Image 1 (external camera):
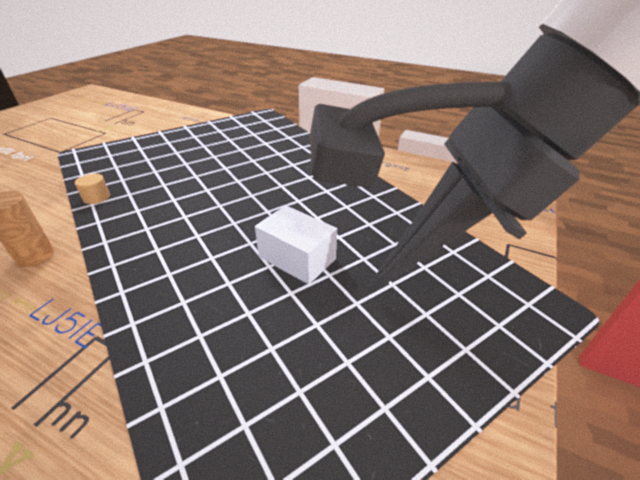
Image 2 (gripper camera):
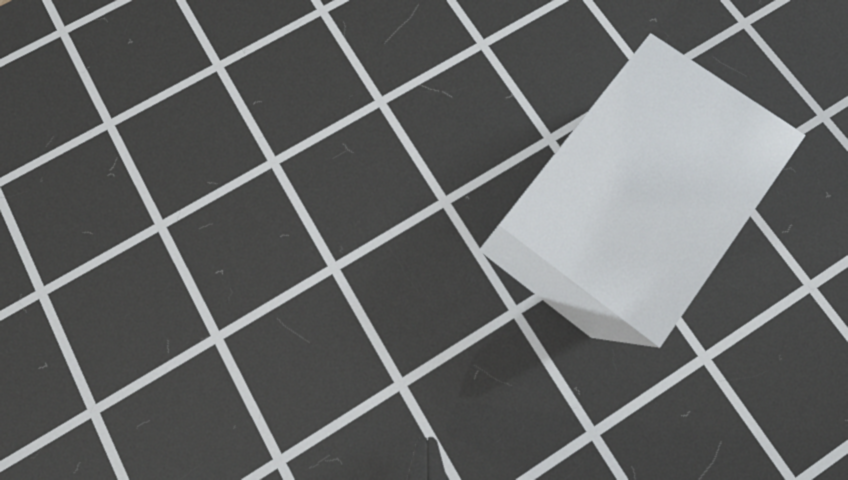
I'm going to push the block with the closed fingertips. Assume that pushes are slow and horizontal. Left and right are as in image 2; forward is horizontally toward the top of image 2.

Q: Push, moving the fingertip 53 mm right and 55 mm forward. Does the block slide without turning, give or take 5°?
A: No.

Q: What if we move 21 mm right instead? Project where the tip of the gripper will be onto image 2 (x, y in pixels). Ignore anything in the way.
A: (505, 446)

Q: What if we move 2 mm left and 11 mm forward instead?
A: (419, 402)

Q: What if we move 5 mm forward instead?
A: (427, 424)
